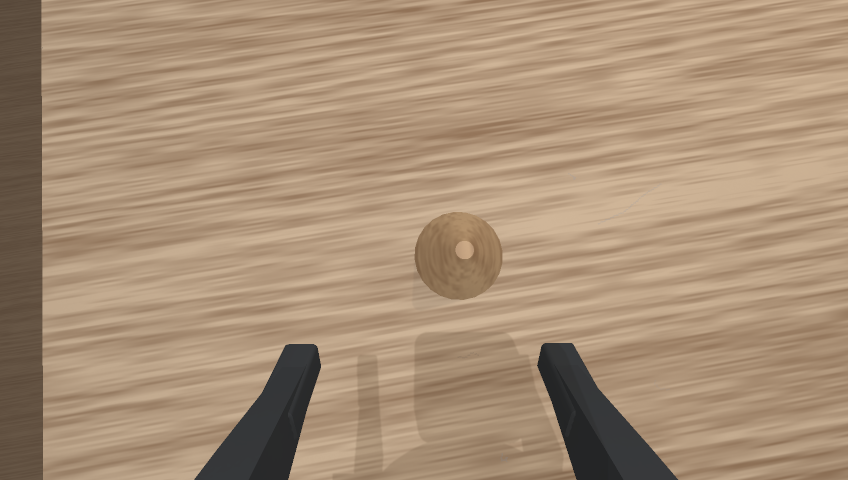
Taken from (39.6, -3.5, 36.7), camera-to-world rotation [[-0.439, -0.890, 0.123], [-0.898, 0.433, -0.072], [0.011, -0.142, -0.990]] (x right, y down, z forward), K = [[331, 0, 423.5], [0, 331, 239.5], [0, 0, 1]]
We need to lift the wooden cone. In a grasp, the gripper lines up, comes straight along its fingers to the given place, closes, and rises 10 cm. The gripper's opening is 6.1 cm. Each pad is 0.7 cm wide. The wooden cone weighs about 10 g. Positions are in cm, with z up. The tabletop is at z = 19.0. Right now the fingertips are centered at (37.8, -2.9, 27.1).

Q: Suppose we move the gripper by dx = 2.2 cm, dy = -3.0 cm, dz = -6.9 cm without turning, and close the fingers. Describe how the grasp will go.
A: It slips out of the fingers as they lift.

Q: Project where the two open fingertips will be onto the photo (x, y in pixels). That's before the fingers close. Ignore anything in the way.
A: (399, 259) and (521, 259)

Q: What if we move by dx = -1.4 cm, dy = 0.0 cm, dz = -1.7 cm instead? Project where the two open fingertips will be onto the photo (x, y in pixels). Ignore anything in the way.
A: (352, 384) and (539, 383)

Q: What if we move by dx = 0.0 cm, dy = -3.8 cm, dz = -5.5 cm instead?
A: (434, 292) and (569, 291)

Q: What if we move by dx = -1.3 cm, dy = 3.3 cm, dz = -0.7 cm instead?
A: (238, 448) and (451, 446)

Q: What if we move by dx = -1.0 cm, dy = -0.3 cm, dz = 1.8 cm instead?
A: (325, 409) and (598, 407)

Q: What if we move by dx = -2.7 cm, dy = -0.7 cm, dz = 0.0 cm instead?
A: (383, 437) and (608, 436)

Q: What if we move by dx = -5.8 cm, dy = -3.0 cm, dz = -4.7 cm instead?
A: (481, 430) and (631, 429)

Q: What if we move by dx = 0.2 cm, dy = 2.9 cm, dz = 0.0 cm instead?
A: (220, 398) and (444, 396)

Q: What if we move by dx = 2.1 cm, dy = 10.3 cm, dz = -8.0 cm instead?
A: (162, 378) and (284, 378)
